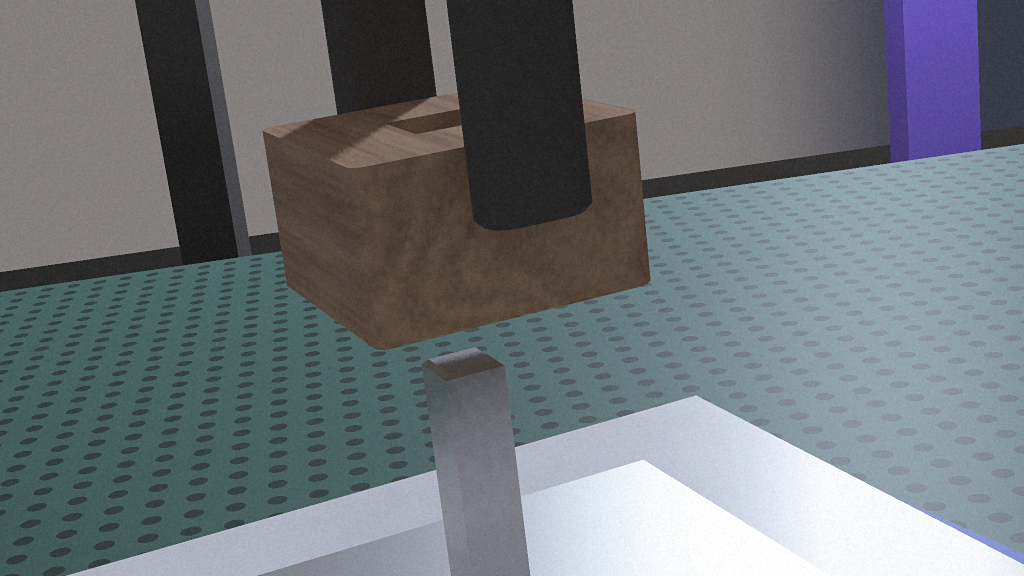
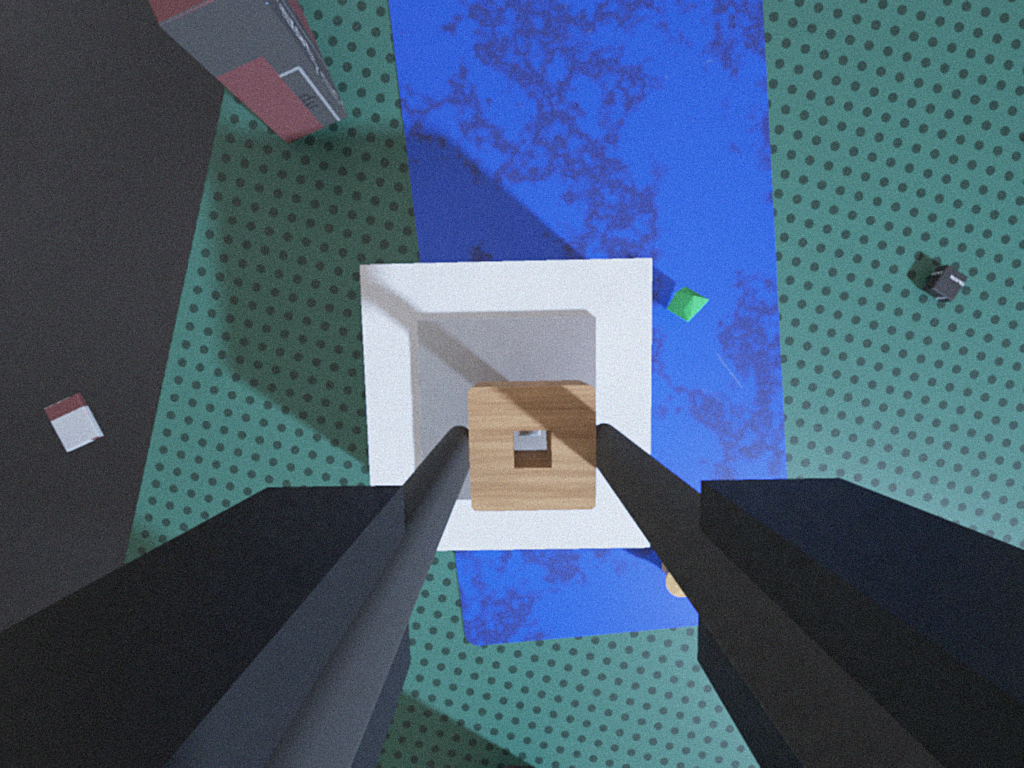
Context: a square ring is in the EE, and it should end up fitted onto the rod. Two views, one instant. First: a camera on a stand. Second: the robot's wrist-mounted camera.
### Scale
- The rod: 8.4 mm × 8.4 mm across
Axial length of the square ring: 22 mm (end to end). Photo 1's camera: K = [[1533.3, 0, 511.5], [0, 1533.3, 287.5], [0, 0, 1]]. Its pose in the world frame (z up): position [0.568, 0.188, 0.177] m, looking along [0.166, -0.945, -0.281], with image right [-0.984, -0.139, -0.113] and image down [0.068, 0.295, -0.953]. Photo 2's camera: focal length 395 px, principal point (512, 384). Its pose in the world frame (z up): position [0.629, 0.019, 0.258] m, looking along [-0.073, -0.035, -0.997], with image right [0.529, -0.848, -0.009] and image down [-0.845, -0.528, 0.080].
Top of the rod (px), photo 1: (462, 359)
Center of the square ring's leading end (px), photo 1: (461, 284)
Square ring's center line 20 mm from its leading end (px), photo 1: (442, 134)
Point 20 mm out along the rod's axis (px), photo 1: (443, 213)
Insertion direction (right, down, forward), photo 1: [0.11, 0.95, 0.28]
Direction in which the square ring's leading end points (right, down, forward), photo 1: [0.11, 0.95, 0.28]
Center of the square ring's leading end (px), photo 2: (530, 434)
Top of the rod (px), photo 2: (529, 425)
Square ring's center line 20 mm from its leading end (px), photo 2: (532, 447)
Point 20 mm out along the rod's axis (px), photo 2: (531, 436)
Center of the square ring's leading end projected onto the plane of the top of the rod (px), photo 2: (529, 428)
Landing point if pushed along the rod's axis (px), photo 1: (470, 357)
